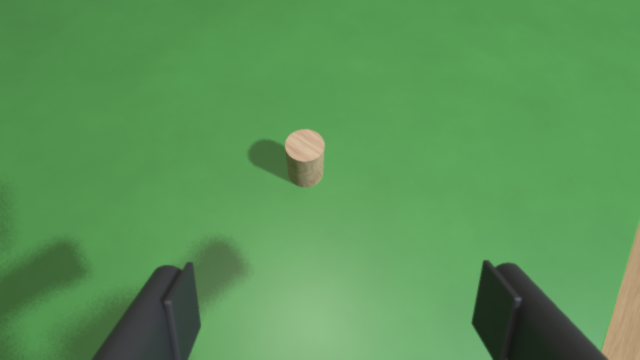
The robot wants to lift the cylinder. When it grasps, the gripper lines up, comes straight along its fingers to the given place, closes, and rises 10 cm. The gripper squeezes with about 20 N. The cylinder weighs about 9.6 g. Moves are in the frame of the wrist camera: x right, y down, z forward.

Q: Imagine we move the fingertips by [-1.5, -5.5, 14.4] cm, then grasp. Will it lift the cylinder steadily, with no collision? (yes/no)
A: yes

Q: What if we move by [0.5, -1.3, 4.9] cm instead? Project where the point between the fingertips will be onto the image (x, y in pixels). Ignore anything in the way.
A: [344, 225]

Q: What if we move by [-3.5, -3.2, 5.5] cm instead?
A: [253, 180]

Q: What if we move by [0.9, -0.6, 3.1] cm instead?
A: [357, 252]

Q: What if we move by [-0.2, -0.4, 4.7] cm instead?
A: [326, 248]

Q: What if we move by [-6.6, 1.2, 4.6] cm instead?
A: [172, 286]

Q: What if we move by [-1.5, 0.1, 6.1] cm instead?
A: [298, 253]

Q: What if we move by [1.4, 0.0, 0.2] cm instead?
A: [387, 291]
